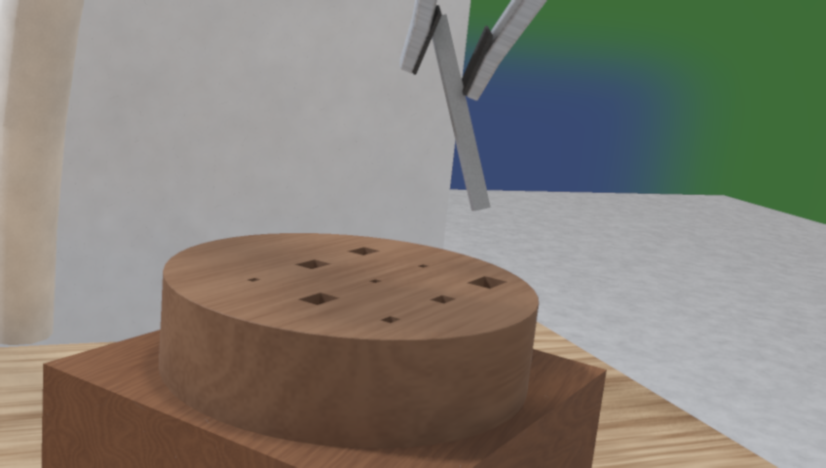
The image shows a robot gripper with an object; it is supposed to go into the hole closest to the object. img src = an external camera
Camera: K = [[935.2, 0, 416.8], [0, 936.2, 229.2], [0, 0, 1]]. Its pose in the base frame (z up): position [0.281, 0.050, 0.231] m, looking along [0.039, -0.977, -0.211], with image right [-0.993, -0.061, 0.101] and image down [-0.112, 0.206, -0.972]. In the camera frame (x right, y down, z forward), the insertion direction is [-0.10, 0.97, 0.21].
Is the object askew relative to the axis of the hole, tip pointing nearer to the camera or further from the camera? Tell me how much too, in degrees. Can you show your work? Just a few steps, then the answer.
If it were straight, the object would be seen about 79° from end-on
It's seen about 88° from end-on
Its top leans 88 - 79 = 9° further from the camera, so its tip points nearer to the camera
Answer: nearer, 9 deg
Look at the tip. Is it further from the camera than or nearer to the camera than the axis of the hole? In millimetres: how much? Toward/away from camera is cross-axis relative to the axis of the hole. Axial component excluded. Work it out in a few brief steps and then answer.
Tip at [481, 209], hole at [443, 299]
Gap along the axis ≈ 38.8 mm
Pushed straight in, it lands at [470, 301]
Its miss has a component of 1.5 px further from the camera
Scale that way ≈ 0.68 px/mm
Offset = 1.5 / 0.68 = 2.2 mm
Answer: further, 2.2 mm
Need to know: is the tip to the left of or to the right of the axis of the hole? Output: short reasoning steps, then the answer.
Tip at [481, 209], hole at [443, 299]
Gap along the axis ≈ 38.8 mm
Pushed straight in, it lands at [470, 301]
Its miss has a component of 27.1 px to the right
Scale that way ≈ 2.42 px/mm
Offset = 27.1 / 2.42 = 11.2 mm
Answer: right
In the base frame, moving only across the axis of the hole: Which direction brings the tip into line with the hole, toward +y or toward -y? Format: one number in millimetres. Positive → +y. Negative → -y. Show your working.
Move to the right ≈ -11.2 mm, along [-1.00, 0.01, 0.00]
Move further from the camera ≈ -2.2 mm, along [-0.01, -1.00, 0.00]
y: -11.2 × 0.01 + -2.2 × -1.0 = 2.1 mm
Answer: 2.1
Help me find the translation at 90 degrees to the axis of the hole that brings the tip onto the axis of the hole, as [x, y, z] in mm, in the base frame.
[11.2, 2.0, 0.0]
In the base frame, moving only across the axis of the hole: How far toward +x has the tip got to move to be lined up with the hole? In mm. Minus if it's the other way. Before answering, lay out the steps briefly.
Move to the right ≈ -11.2 mm, along [-1.00, 0.01, 0.00]
Move further from the camera ≈ -2.2 mm, along [-0.01, -1.00, 0.00]
x: -11.2 × -1.0 + -2.2 × -0.01 = 11.2 mm
Answer: 11.2
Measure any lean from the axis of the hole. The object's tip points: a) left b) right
b
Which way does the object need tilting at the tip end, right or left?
Left
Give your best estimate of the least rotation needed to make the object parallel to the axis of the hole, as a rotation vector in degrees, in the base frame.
[-9, -19, 0]
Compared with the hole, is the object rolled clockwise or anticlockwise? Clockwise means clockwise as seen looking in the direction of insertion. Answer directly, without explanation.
anticlockwise
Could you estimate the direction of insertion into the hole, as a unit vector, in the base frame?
[0.00, 0.00, -1.00]
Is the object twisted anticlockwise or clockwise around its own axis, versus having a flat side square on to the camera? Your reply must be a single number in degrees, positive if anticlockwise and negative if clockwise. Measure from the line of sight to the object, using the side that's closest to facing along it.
7
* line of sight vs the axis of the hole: 74 deg
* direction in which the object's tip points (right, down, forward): [0.23, 0.97, 0.03]
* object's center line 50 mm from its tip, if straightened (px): [495, 85]
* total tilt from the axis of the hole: 21 deg
